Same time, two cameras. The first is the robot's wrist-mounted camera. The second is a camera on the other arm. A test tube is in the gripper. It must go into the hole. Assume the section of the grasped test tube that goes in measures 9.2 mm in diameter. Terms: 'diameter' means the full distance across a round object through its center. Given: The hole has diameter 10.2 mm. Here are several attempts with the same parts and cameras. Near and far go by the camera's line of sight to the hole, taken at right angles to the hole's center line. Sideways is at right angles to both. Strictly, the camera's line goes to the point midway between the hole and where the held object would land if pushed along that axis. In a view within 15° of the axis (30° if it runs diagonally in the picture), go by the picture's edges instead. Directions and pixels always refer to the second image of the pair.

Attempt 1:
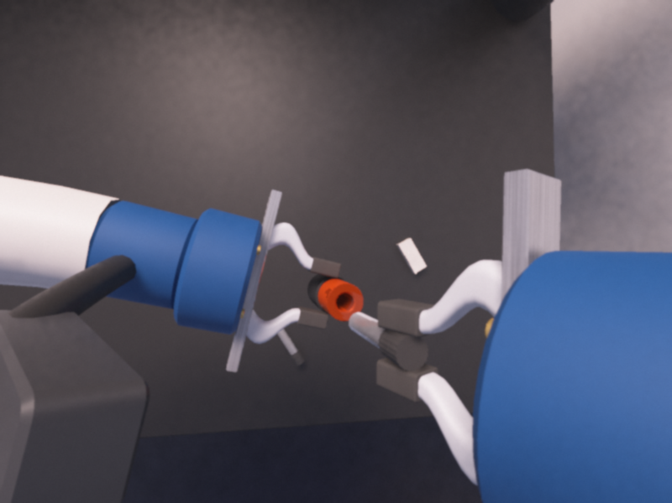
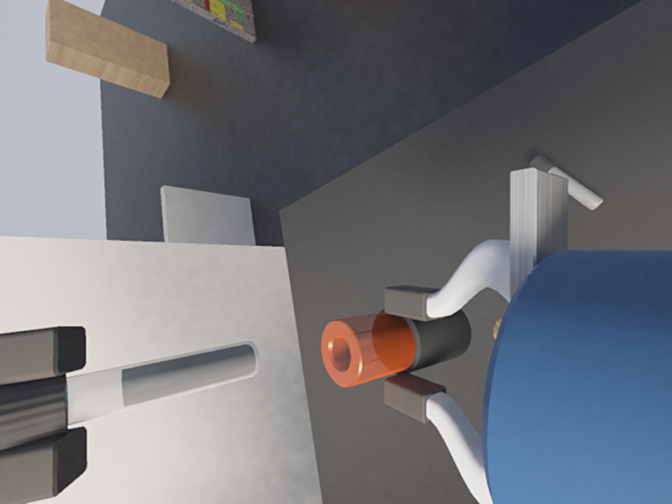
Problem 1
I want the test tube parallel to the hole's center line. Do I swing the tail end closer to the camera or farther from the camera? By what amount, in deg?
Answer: 1° closer
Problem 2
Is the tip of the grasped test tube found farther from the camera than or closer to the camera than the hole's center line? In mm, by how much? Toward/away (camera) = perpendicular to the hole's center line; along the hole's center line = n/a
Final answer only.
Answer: 3.0 mm closer
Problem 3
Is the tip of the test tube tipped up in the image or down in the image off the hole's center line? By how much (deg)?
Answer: 2° up
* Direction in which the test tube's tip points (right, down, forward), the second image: [0.81, -0.04, 0.59]

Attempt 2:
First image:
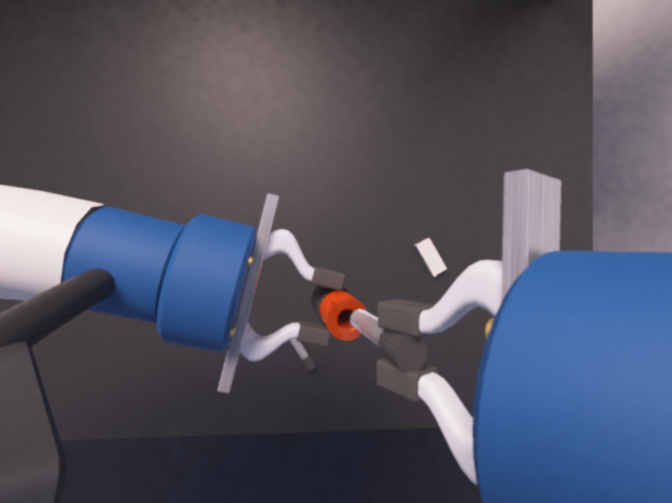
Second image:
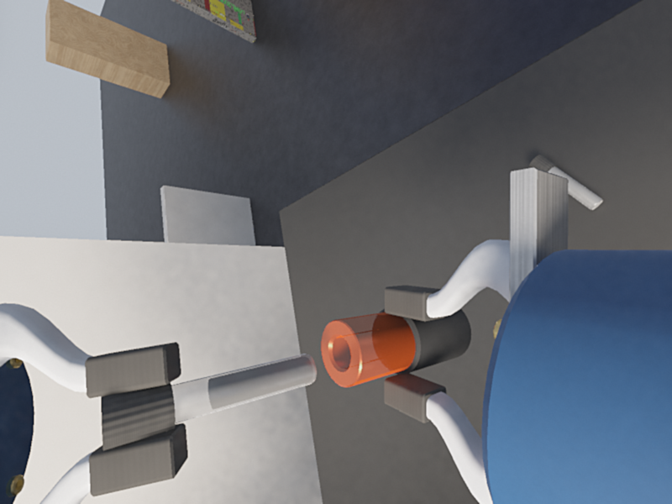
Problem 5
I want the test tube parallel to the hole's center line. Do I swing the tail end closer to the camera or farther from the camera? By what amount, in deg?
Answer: 4° closer
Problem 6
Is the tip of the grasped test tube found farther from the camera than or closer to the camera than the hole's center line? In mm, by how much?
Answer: 3.6 mm farther
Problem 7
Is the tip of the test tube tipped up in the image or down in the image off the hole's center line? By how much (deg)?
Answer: 1° up
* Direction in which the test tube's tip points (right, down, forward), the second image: [0.83, -0.04, 0.55]
